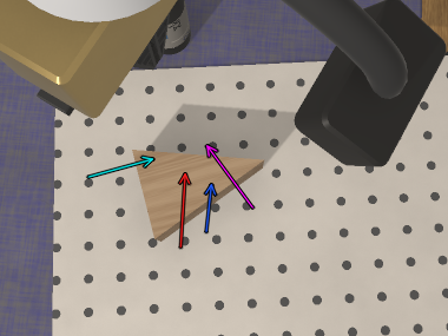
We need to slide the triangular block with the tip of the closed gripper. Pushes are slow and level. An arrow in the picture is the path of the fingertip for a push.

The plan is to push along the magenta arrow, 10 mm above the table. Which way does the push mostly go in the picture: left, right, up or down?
up

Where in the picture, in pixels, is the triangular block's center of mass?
(186, 185)

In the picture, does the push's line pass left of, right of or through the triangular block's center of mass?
Right of it

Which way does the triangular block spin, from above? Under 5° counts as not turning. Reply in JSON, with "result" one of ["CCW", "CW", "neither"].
{"result": "CCW"}
